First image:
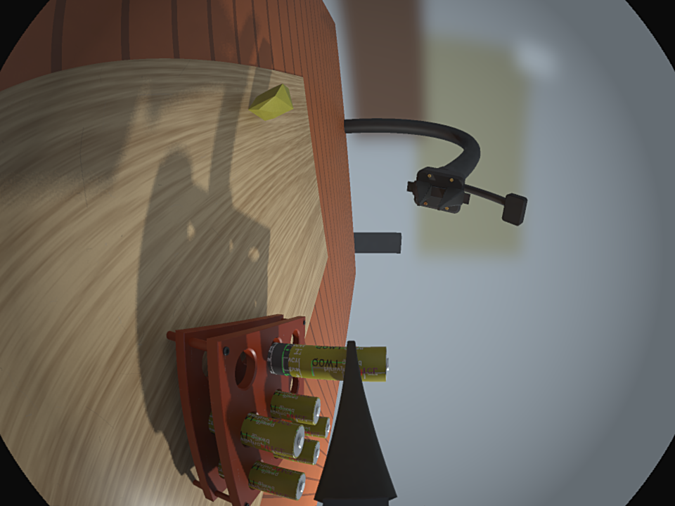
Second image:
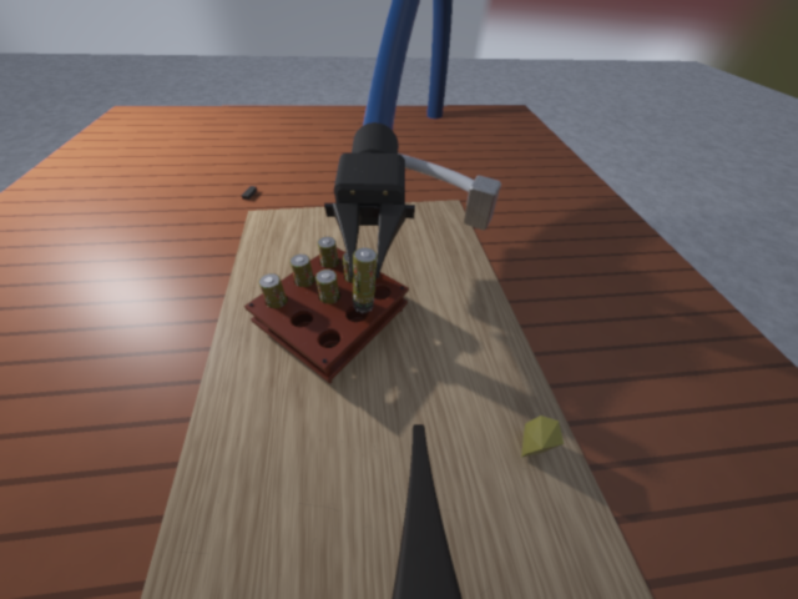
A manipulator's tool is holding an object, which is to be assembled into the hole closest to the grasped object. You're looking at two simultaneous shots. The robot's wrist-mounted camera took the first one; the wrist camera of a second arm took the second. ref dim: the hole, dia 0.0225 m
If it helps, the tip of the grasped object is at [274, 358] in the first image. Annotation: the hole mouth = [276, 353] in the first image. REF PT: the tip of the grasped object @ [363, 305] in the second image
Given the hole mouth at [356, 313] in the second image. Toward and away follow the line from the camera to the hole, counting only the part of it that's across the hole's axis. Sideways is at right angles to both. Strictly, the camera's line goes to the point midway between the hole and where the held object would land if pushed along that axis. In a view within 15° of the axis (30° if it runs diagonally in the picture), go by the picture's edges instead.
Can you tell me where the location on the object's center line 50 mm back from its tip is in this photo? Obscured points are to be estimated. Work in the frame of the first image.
[352, 363]

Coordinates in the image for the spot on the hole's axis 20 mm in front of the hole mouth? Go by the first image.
[303, 357]

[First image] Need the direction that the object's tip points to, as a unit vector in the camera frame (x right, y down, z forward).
[-0.98, 0.06, 0.21]

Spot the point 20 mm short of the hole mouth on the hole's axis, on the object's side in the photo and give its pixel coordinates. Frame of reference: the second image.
[355, 300]

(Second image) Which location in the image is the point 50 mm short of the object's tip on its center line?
[364, 270]

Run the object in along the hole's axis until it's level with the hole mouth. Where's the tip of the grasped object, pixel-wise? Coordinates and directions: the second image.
[363, 307]

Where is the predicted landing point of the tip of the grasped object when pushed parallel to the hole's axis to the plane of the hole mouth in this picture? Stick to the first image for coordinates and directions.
[269, 357]

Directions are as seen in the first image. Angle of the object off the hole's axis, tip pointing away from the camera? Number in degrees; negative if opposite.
3.7

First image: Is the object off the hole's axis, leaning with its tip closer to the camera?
no

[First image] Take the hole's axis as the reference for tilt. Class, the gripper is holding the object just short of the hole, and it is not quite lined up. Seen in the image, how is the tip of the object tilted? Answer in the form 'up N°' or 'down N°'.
down 2.2°

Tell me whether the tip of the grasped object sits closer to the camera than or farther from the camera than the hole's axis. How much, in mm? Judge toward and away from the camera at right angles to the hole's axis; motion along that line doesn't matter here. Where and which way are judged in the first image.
closer, 10.2 mm

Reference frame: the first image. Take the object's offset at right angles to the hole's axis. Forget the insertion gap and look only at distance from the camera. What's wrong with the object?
Too close to the camera.
